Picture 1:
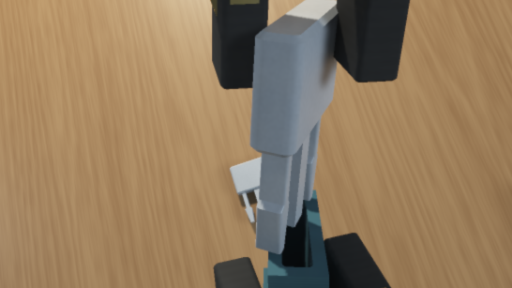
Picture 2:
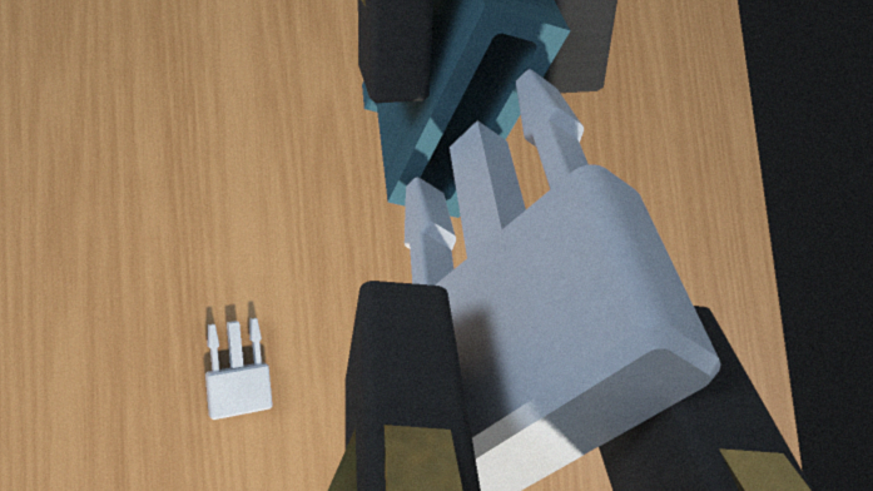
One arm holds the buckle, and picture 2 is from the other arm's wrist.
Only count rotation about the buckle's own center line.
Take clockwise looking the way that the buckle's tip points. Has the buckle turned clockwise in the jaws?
Yes
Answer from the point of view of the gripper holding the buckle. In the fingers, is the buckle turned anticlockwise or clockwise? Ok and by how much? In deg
31.0° clockwise
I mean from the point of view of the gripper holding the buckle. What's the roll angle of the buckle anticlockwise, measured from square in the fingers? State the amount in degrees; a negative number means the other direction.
-31.0
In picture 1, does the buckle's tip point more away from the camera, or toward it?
Away
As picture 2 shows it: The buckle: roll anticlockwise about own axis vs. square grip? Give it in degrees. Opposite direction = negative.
-31.0
